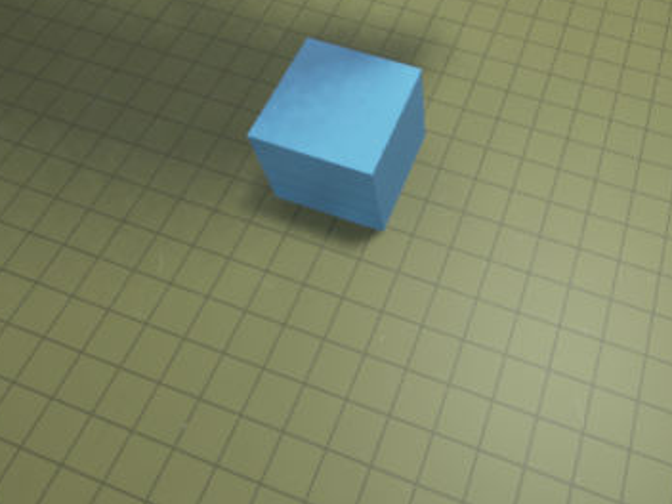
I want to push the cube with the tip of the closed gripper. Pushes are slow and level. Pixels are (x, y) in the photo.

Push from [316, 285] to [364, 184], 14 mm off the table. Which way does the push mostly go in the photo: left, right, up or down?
up

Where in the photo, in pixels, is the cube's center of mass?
[346, 135]

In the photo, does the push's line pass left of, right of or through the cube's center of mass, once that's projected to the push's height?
Right of it

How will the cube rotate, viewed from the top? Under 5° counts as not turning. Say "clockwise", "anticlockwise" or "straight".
anticlockwise
